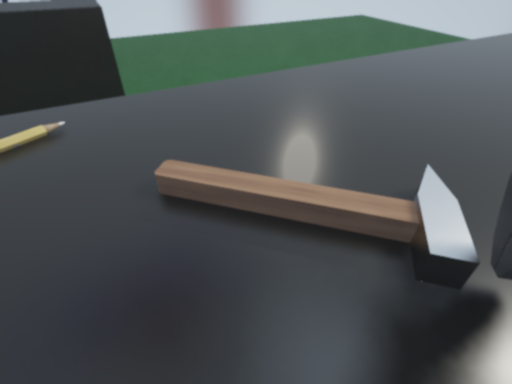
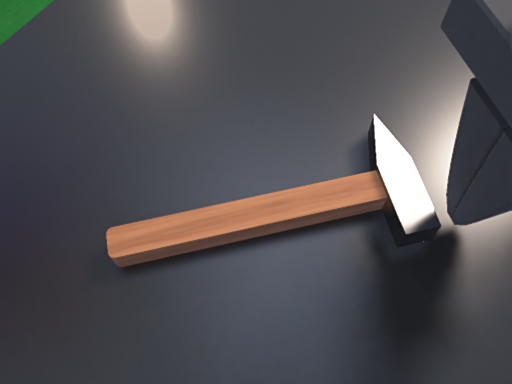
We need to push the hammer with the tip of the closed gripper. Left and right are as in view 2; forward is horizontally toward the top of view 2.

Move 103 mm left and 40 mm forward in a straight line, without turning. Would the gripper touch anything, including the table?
Yes.
